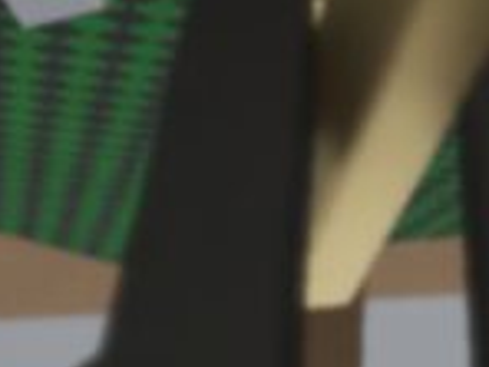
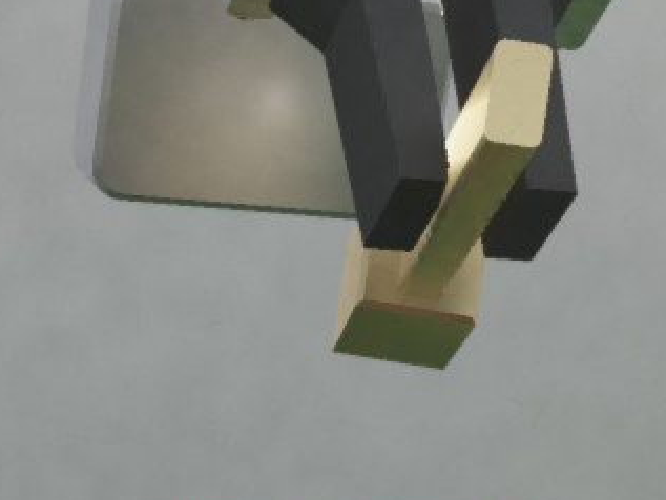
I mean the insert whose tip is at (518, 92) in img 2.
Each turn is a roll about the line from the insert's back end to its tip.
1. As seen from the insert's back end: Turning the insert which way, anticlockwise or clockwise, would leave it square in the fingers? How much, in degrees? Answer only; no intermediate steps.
9 degrees clockwise
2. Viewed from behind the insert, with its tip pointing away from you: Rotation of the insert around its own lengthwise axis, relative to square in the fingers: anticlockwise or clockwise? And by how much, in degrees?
9 degrees anticlockwise
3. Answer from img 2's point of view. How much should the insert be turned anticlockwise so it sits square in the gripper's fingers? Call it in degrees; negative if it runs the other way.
9
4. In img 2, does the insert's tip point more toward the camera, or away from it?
Toward
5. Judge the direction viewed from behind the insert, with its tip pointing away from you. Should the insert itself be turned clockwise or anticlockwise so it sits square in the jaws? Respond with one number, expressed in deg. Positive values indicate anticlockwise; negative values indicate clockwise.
-9
